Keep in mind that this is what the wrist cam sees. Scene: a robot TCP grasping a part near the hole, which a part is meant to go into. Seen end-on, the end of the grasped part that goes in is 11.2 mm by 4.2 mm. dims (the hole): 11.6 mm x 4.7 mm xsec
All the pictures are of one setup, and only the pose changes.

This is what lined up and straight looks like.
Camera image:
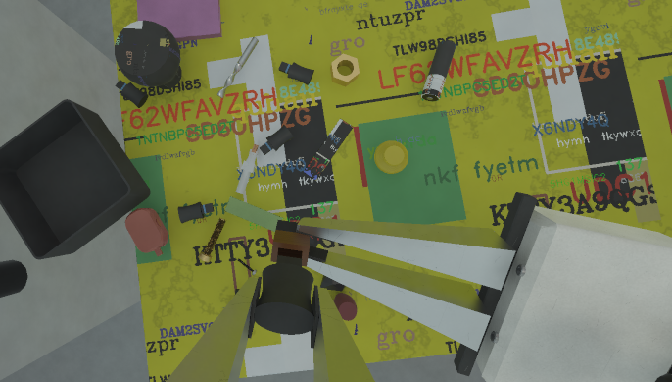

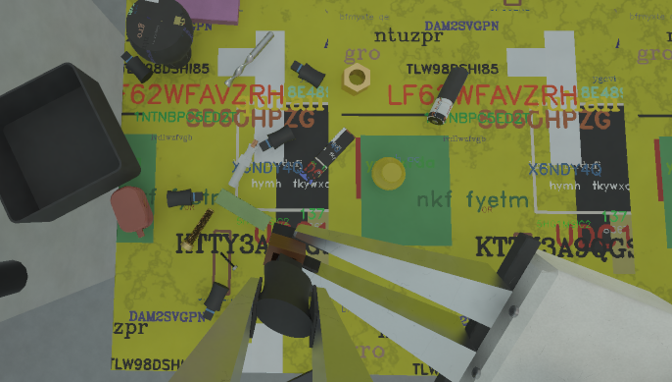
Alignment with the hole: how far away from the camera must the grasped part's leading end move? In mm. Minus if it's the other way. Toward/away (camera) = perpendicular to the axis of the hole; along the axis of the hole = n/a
0.4

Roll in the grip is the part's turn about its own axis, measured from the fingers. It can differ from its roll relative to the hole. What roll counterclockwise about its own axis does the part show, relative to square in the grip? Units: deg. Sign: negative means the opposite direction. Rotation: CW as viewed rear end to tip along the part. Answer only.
-20

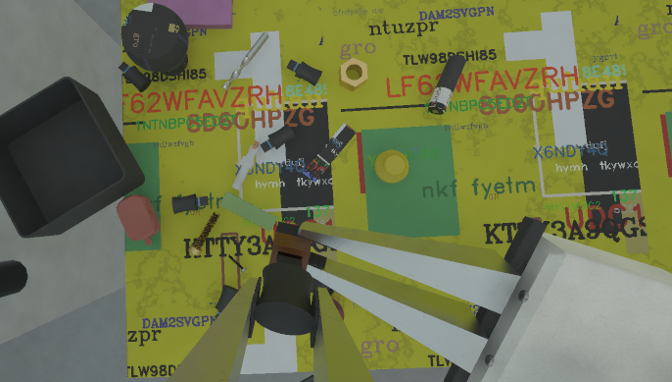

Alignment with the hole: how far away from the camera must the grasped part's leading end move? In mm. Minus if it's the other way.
-0.1

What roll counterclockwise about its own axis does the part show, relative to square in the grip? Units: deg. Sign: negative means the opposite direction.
-5

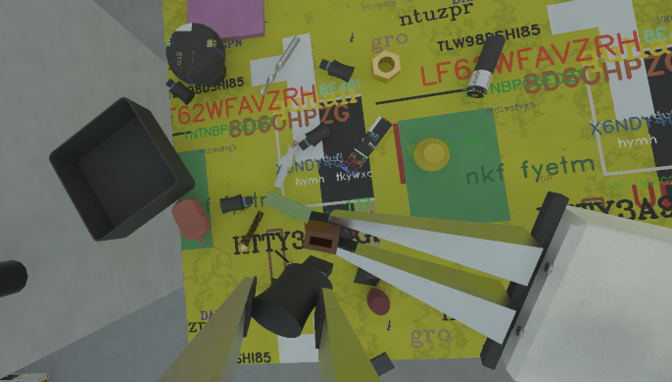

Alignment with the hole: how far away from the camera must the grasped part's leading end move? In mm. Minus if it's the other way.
1.3

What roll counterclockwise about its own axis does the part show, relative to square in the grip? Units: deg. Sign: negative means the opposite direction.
0

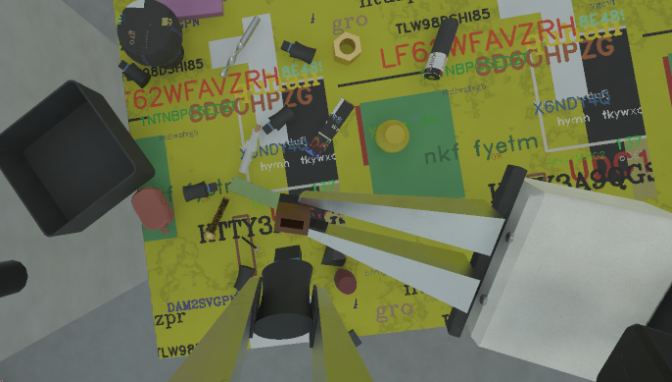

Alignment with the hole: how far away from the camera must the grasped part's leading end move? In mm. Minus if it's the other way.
-4.1

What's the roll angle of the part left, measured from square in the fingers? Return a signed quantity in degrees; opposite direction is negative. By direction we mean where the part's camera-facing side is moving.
20

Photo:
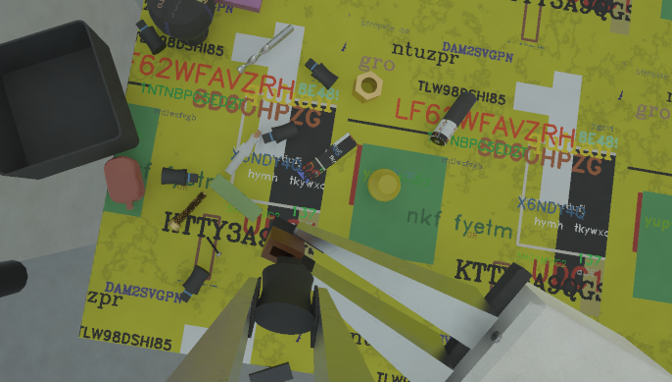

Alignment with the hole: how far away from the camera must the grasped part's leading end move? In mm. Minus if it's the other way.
-1.3

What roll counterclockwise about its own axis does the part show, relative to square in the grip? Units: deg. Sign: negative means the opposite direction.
0
